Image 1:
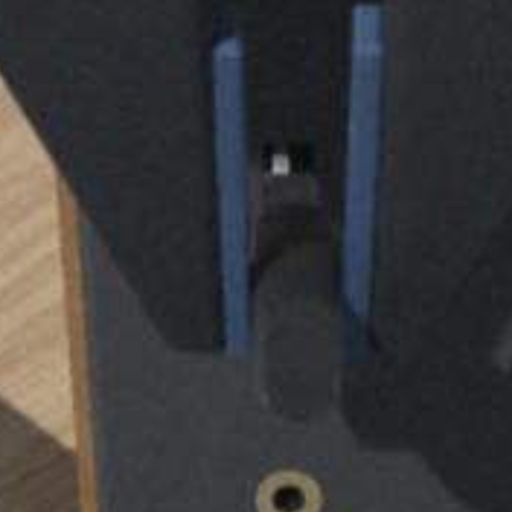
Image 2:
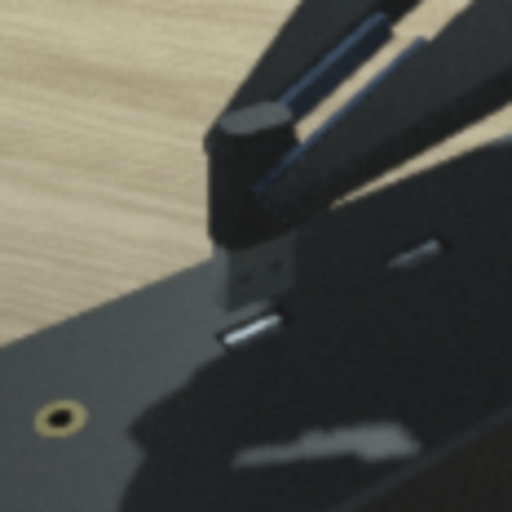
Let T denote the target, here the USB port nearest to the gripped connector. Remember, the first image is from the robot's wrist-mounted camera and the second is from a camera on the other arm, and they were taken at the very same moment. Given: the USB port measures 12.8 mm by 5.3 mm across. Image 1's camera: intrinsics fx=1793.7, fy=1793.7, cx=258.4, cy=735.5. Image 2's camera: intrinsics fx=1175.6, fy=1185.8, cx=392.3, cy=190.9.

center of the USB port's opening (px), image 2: (256, 327)
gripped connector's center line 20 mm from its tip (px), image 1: (296, 310)
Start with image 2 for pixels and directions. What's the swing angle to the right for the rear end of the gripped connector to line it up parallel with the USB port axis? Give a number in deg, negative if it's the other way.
-4
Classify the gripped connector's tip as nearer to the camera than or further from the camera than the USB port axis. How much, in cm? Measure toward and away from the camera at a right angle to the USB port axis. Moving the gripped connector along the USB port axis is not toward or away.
0.01 cm nearer
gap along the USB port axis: 0.67 cm
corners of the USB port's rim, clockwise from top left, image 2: (212, 335), (280, 303), (299, 320), (230, 353)
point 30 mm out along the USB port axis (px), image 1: (287, 336)
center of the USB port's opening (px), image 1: (289, 206)
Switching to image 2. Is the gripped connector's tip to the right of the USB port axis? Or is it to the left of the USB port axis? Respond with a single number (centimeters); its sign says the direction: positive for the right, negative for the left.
-0.02
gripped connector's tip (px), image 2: (252, 294)
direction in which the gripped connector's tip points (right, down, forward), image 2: [-0.08, 0.83, 0.55]
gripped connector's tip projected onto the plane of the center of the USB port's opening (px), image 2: (254, 328)
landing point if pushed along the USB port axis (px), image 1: (289, 208)
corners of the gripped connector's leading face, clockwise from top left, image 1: (265, 172), (313, 171), (312, 294), (266, 295)
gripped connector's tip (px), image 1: (289, 234)
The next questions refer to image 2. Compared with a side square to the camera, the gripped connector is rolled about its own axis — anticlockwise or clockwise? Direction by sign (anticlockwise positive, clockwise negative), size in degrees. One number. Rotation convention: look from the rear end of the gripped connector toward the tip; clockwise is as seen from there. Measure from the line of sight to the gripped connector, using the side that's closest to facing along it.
33
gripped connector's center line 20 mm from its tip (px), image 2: (254, 184)
